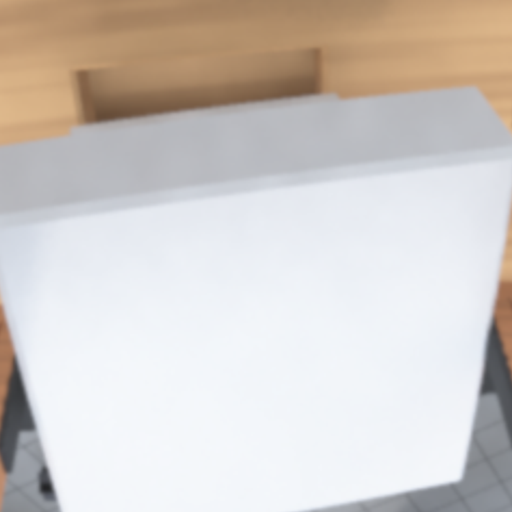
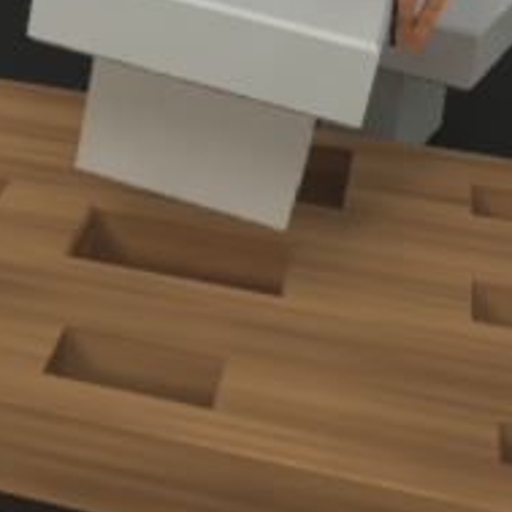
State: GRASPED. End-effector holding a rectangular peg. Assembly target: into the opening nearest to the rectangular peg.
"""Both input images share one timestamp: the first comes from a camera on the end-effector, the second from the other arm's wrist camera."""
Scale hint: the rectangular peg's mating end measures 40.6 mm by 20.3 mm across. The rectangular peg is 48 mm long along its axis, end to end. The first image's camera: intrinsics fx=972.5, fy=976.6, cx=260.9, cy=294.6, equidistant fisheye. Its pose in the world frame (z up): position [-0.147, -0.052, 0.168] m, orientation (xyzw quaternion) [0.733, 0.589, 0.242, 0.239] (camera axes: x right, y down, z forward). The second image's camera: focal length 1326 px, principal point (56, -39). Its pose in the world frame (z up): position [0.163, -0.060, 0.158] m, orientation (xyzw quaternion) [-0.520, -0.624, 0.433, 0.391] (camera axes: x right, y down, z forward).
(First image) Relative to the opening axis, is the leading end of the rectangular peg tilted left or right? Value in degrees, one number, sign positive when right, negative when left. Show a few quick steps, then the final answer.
Leading end at (207, 161)
30 mm back along its center line: (241, 282)
If it were straight, that would be at (214, 281)
The difference has a component of 27.4 px right
At about 7.55 px/mm, that's 27.4 / 7.55 = 3.6 mm
Its tail end leans asin(3.6 / 30) = 7° that way, so its leading end points left
Answer: -7

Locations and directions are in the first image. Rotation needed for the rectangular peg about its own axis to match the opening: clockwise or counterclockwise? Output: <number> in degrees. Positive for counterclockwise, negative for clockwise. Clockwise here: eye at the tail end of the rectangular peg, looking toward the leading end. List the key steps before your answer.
Across its leading end, its midline runs from (86, 178) to (325, 145)
Matched to the opening, that would run from (87, 180) to (325, 143)
So it's rolled about 2° clockwise
Answer: 2

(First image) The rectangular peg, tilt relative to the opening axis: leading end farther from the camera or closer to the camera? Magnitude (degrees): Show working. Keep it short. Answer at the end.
If it were straight, the rectangular peg would be seen about 32° from end-on
It's seen about 34° from end-on
Its tail end leans 34 - 32 = 2° farther from the camera, so its leading end points closer to the camera
Answer: Closer, 2°

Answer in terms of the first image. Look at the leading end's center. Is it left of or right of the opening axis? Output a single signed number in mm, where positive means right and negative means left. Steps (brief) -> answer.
Leading end at (207, 161), opening at (204, 115)
Gap along the axis ≈ 15.0 mm
Pushed straight in, it lands at (205, 114)
Its miss has a component of 1.0 px right
Scale that way ≈ 5.89 px/mm
Offset = 1.0 / 5.89 = 0.2 mm
Answer: 0.2

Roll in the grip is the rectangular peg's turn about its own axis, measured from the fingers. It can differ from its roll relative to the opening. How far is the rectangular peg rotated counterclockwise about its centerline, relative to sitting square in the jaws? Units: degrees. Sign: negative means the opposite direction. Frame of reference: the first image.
0
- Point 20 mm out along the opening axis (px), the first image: (207, 178)
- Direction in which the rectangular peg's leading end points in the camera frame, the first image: [-0.19, -0.64, 0.74]
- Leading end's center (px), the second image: (189, 178)
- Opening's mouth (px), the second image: (183, 246)
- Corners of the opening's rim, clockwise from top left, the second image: (95, 203), (294, 239), (280, 294), (68, 253)
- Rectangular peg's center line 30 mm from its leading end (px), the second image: (218, 38)
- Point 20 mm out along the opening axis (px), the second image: (190, 154)
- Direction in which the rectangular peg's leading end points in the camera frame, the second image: [-0.14, 0.92, 0.37]
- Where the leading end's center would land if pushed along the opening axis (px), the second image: (183, 246)

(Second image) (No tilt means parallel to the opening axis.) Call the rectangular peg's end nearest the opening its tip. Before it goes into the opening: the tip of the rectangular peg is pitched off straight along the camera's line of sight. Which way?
Away from the lens

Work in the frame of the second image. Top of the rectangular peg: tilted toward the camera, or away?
Toward
